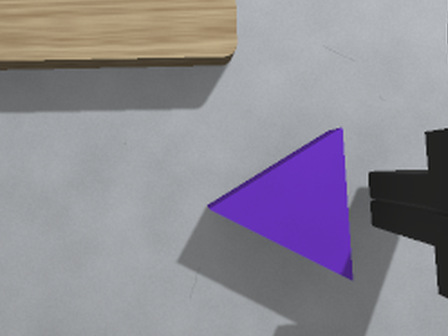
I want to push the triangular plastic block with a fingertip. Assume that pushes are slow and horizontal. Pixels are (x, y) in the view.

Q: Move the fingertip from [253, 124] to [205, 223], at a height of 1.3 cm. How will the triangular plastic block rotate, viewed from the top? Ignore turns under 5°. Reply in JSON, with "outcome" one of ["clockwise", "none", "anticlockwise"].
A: {"outcome": "anticlockwise"}

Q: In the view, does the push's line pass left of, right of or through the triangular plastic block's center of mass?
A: Left of it

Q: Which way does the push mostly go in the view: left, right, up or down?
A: down
